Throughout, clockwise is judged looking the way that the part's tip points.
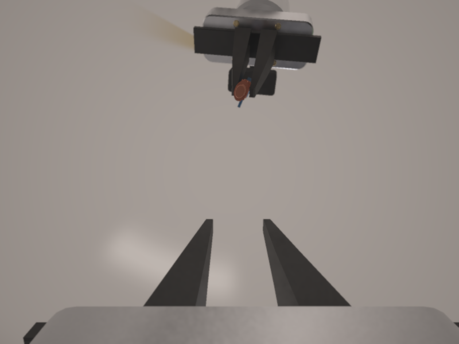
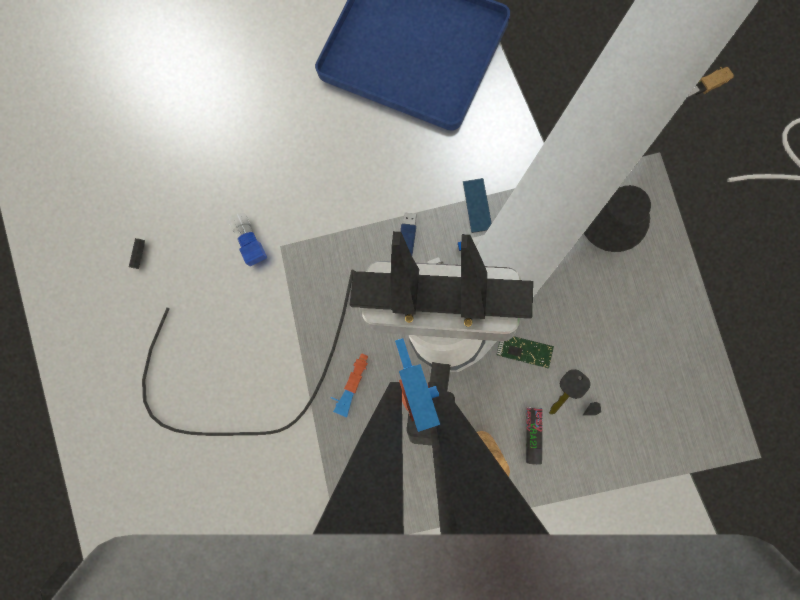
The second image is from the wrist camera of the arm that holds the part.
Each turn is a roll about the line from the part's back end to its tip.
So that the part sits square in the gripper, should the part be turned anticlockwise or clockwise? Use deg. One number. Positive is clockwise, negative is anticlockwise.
18
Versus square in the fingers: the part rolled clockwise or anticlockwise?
Anticlockwise
